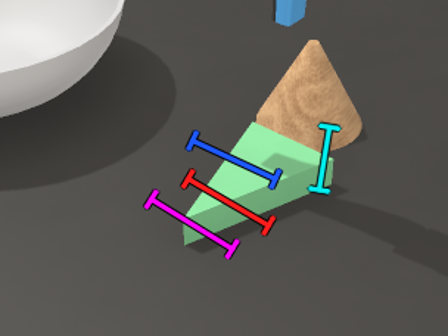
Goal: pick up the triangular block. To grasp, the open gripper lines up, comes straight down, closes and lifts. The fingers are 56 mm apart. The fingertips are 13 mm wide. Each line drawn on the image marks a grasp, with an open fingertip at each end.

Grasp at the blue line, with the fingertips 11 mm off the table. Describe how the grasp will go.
A finger hits the triangular block on the way in.
